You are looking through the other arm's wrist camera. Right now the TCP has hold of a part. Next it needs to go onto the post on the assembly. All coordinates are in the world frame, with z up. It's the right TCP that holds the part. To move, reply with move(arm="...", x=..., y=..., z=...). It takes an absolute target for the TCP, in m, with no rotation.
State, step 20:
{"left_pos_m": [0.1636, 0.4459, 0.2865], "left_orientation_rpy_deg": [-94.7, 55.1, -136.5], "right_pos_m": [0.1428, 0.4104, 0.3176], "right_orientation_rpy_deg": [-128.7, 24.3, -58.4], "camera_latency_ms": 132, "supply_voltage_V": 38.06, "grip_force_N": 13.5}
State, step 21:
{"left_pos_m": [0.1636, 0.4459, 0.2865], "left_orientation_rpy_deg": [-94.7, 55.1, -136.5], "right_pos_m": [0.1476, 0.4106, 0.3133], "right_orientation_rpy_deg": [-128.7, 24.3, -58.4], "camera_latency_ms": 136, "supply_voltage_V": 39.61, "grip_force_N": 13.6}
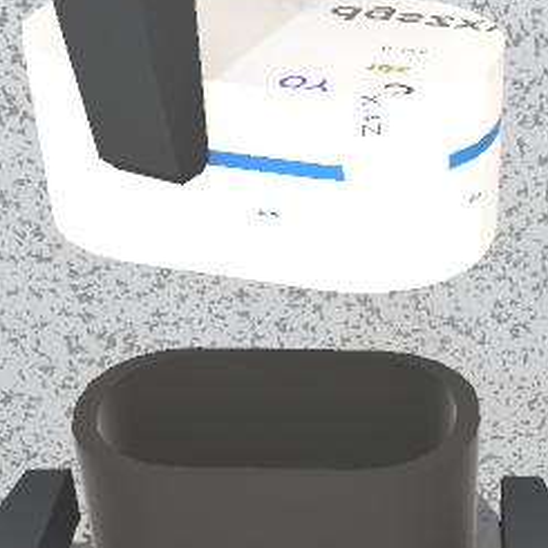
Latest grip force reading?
13.6 N
